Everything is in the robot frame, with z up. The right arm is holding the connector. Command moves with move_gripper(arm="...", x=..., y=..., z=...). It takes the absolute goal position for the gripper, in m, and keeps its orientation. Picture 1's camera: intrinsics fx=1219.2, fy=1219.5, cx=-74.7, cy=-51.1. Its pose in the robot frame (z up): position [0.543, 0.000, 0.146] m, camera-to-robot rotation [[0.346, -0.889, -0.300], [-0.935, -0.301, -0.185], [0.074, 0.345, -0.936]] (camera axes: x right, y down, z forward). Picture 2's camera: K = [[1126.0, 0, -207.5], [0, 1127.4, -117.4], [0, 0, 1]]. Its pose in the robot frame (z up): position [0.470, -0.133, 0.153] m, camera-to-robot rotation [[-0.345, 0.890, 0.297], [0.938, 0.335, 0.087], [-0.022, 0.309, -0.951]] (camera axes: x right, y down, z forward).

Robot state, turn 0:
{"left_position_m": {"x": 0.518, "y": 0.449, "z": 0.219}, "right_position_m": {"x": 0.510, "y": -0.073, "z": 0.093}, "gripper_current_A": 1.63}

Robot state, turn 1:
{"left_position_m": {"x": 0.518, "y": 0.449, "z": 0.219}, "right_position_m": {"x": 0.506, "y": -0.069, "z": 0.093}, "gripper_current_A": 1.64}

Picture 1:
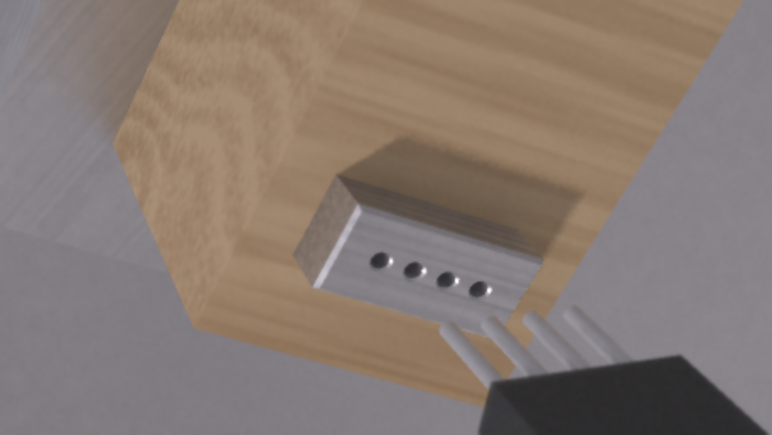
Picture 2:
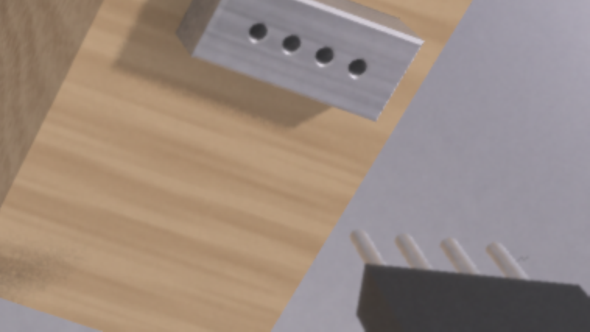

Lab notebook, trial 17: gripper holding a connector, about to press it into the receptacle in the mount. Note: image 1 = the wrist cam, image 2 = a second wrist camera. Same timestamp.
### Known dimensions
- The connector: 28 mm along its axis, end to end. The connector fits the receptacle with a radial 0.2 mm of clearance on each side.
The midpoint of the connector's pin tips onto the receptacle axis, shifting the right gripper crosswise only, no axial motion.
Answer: move_gripper(arm="right", x=0.499, y=-0.075, z=0.093)
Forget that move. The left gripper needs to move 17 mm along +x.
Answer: move_gripper(arm="left", x=0.535, y=0.449, z=0.219)
